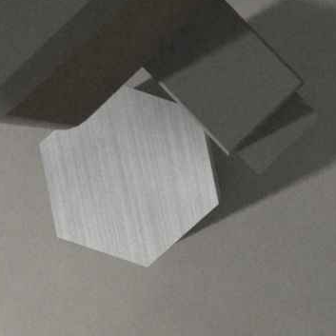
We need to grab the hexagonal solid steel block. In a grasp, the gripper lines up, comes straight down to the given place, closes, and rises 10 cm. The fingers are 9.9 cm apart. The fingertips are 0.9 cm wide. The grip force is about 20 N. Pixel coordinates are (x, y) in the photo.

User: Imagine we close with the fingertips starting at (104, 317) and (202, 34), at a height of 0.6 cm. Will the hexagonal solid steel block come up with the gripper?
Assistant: Yes.
